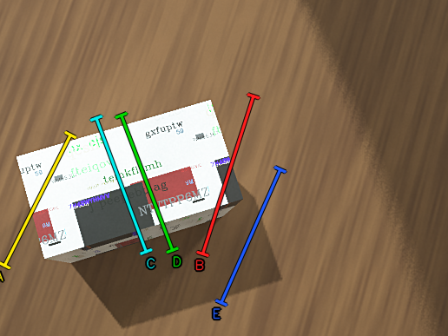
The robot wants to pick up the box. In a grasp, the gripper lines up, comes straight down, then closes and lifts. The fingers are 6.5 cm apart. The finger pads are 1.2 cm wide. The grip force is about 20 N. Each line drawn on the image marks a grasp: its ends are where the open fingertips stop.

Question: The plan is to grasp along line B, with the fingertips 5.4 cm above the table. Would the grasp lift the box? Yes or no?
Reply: No
